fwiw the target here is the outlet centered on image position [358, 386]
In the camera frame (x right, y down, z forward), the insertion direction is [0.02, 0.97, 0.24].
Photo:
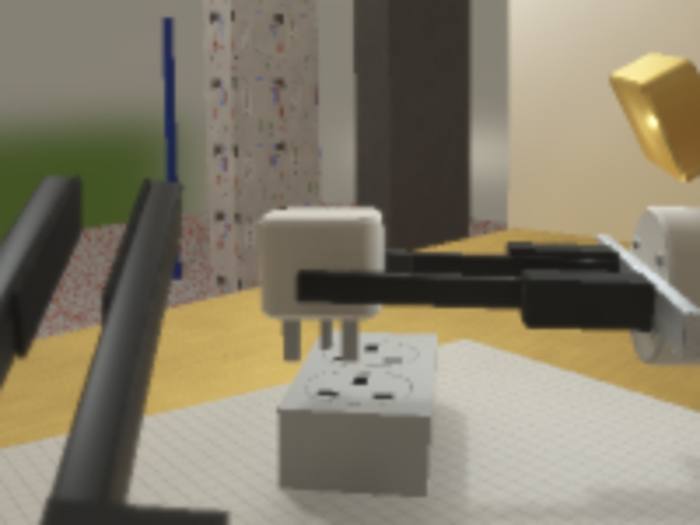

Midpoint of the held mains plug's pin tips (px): (324, 353)
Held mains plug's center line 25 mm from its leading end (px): (322, 290)
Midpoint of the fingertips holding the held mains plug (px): (305, 273)
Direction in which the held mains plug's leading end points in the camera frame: [0.03, 0.97, 0.22]
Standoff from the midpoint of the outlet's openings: 0.0169 m
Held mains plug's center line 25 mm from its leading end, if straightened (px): (324, 290)
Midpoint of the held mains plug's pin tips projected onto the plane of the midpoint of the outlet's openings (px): (324, 394)

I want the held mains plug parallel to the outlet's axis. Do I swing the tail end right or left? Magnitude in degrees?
1.0 degrees right

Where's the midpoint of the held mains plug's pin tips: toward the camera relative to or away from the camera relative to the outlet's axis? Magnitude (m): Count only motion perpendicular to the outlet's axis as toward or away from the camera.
Hard to tell from this view: somewhere between 0.0210 m toward and 0.0040 m toward. A closer look or another angle would help.
